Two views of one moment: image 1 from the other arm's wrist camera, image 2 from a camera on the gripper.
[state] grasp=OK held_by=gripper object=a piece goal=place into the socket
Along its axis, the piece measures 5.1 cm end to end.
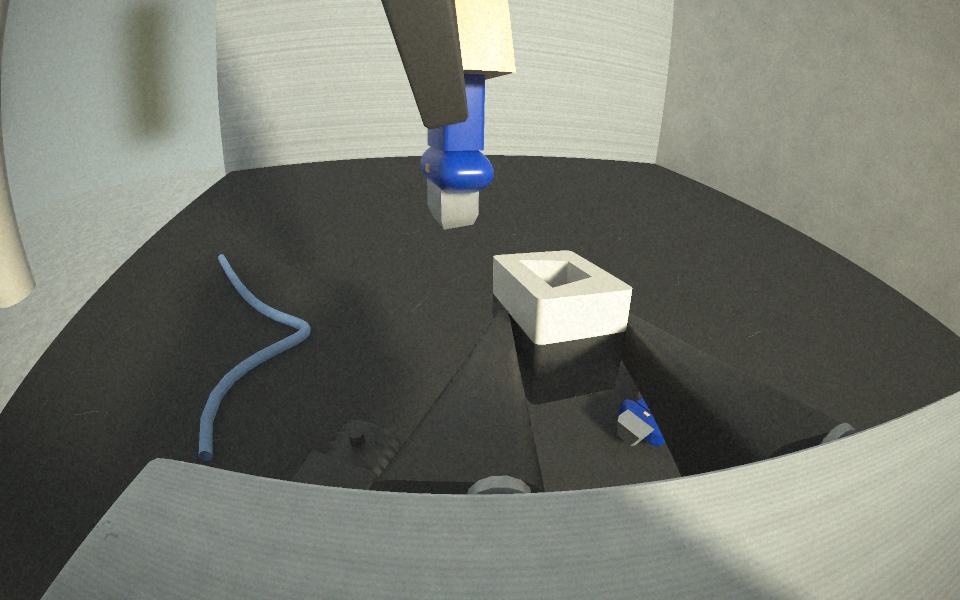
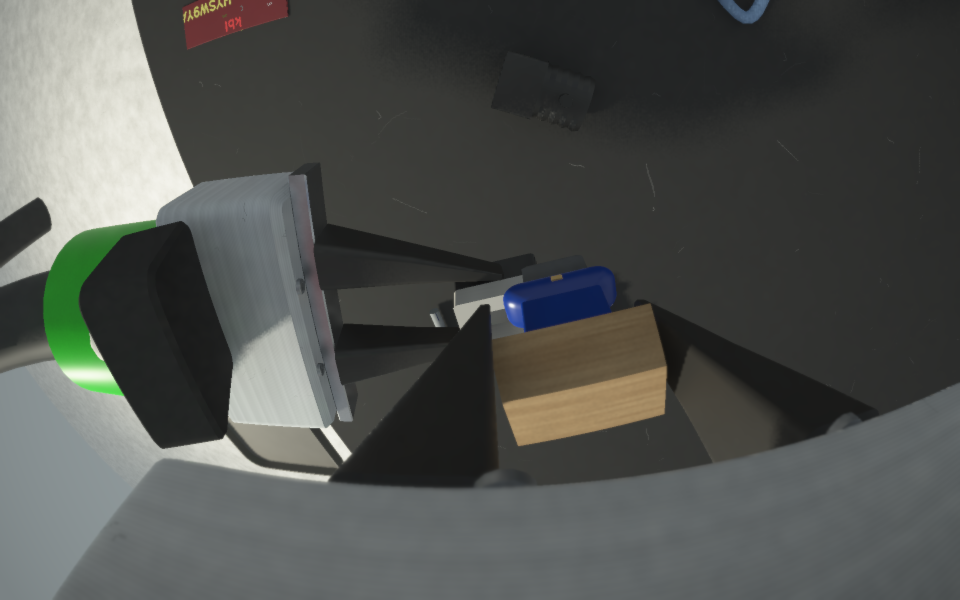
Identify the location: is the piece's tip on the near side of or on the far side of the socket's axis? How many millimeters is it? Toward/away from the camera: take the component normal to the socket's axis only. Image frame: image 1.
Far side, 10 mm
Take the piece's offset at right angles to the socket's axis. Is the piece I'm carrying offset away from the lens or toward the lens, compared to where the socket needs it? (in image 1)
It's offset away from the lens.
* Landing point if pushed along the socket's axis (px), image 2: (547, 258)
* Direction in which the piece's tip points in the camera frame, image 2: [0.02, -0.53, 0.85]
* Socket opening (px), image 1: (557, 270)
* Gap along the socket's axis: 9 mm
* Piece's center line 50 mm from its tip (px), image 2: (588, 407)
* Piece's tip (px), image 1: (453, 221)
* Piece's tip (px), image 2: (553, 272)
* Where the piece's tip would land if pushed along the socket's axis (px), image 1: (453, 255)
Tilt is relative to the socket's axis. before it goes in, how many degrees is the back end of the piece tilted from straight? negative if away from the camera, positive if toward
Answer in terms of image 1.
+3°
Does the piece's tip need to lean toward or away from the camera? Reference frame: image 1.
It needs to lean toward the camera.
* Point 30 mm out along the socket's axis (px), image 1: (563, 132)
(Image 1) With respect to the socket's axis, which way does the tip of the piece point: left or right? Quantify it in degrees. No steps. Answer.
Left, 1°
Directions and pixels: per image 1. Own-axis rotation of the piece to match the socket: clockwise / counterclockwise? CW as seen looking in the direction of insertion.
Clockwise
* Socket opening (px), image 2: (505, 323)
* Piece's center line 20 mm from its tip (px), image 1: (453, 137)
